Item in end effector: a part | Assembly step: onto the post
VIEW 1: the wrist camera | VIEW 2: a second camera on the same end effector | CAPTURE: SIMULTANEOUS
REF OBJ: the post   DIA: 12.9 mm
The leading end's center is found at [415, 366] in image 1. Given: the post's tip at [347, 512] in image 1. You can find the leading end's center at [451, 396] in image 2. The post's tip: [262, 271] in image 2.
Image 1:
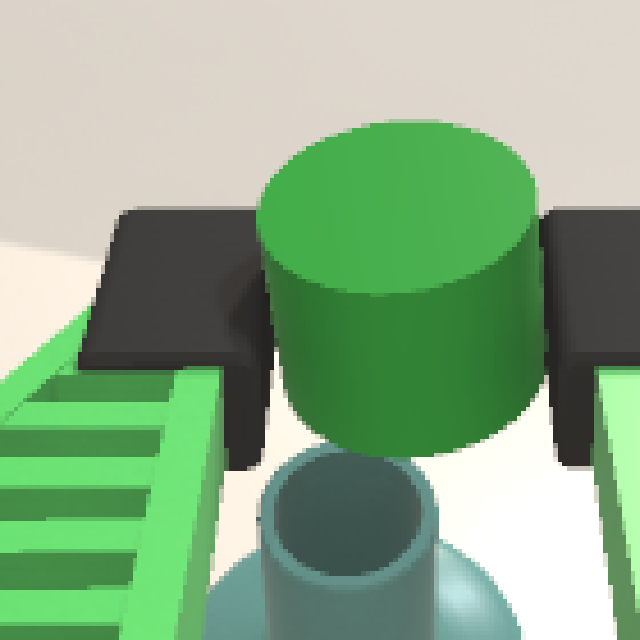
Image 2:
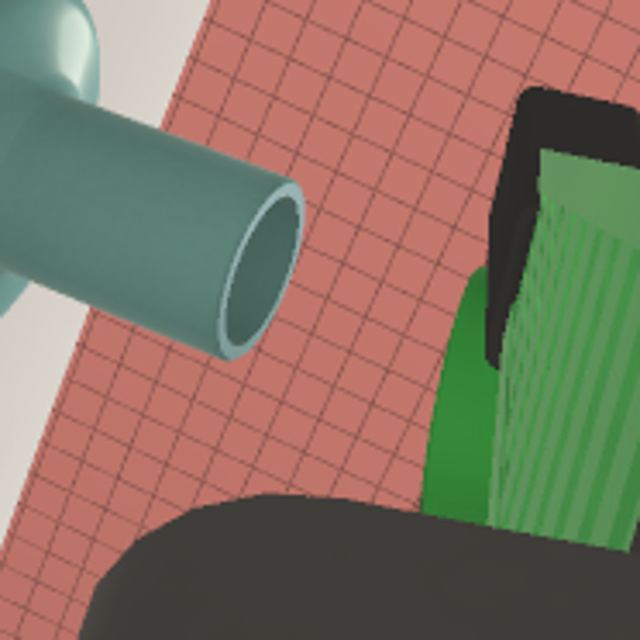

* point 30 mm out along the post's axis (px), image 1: [337, 225]
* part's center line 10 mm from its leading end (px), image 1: [401, 249]
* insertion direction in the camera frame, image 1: [-0.01, 0.73, 0.69]
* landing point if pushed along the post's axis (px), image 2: [263, 322]
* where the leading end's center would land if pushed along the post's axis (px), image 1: [414, 489]

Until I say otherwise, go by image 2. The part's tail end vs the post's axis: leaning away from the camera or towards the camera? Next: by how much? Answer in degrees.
5.6° away

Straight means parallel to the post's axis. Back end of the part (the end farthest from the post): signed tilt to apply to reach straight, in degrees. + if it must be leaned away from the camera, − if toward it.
-5.6°

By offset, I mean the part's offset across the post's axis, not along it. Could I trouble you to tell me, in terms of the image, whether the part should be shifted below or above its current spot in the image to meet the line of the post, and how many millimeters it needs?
Above, 3.2 mm

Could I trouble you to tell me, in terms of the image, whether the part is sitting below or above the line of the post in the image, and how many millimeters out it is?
Below, 3.2 mm

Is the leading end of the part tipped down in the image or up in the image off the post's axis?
down

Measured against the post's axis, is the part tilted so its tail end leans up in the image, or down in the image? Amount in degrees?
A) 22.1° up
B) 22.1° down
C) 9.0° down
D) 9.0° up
D

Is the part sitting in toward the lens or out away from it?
out

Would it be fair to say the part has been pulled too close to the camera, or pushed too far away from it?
pushed
